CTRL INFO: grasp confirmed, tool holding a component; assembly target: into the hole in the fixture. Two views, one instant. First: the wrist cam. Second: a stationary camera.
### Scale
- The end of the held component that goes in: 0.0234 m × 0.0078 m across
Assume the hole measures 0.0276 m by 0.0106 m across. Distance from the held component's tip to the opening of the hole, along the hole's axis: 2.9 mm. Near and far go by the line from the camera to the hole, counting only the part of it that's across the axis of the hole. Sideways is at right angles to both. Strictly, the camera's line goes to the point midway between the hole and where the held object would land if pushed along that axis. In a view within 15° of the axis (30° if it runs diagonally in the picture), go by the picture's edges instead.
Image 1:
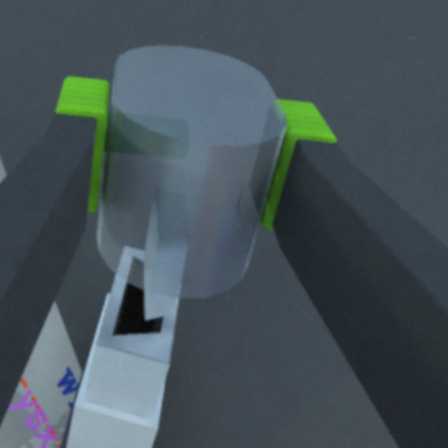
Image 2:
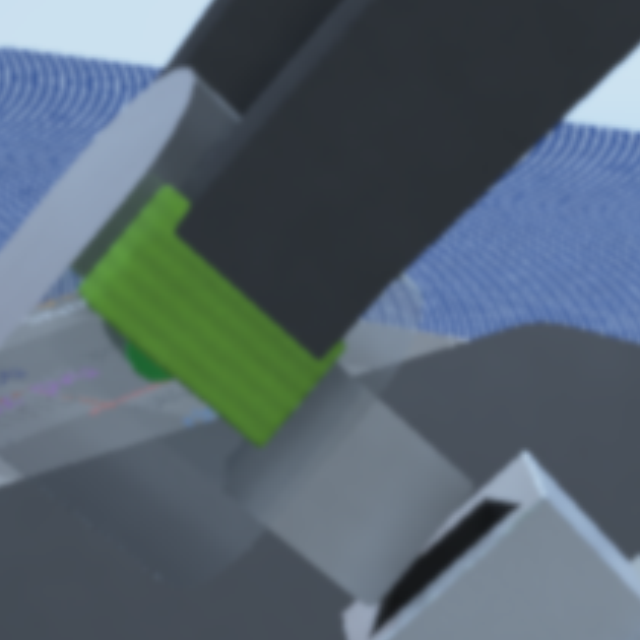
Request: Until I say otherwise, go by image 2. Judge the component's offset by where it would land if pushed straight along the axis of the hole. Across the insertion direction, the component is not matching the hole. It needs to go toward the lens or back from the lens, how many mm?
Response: Toward the lens, 3 mm.

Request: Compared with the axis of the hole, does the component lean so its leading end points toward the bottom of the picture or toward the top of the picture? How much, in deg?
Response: 4° up

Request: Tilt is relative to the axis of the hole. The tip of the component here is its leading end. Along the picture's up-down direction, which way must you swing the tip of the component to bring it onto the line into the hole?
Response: Downward

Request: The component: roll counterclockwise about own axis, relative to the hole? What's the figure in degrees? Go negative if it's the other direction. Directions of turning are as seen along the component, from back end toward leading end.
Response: +10

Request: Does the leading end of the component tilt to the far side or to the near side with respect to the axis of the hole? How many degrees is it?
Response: 3° to the far side

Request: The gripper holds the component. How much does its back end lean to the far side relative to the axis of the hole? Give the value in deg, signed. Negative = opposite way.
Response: -3

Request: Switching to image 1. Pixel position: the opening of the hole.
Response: (144, 298)

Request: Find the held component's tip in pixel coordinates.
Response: (157, 290)

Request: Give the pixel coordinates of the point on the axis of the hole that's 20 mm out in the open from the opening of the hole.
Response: (158, 246)

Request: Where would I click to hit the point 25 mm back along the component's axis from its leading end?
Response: (171, 218)

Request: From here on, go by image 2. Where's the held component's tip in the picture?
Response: (417, 541)

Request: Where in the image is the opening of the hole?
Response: (439, 557)

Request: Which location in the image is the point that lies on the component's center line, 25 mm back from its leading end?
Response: (282, 427)

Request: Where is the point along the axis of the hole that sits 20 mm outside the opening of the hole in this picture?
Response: (339, 457)

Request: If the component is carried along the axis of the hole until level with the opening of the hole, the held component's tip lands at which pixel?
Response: (430, 555)

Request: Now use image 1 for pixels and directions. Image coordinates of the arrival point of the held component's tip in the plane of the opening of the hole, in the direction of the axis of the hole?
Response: (155, 297)
